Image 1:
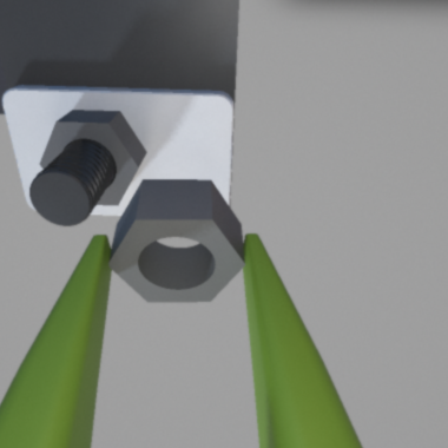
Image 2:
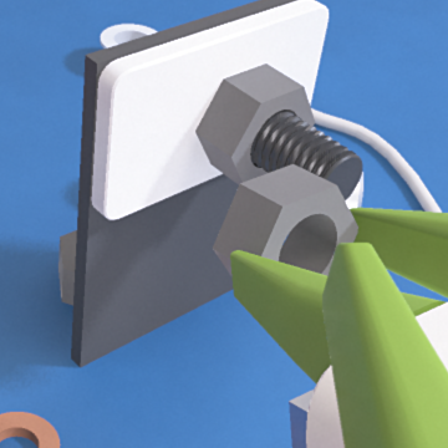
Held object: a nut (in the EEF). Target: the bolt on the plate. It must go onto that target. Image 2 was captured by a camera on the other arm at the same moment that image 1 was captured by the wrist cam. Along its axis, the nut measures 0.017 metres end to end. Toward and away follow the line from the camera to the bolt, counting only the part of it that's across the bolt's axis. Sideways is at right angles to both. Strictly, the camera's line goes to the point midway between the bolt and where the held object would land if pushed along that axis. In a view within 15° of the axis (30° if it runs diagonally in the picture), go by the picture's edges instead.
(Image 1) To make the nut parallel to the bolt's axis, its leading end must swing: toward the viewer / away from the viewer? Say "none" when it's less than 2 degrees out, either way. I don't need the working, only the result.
away
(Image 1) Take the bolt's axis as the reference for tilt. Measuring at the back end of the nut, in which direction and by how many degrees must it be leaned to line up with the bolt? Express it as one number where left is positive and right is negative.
+10°
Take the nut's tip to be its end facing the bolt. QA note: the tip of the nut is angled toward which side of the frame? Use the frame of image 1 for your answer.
Left
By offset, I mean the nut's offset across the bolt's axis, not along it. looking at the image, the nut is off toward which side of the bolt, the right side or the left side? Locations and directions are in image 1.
the right side
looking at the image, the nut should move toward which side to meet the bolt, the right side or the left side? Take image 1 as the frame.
the left side
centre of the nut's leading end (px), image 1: [179, 223]
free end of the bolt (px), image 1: [59, 200]
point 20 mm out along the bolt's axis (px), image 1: [31, 233]
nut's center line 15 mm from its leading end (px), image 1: [177, 259]
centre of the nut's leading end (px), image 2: [265, 226]
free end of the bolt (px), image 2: [341, 184]
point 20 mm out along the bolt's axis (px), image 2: [393, 218]
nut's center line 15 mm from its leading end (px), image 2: [302, 247]
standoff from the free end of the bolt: 5.0 mm
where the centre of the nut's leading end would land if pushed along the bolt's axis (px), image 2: [252, 217]
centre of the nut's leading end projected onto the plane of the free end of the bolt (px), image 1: [181, 215]
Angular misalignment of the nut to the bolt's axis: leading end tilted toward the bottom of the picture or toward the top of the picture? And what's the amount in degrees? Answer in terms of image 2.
down, 6 degrees
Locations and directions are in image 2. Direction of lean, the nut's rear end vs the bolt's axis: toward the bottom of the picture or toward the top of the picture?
up
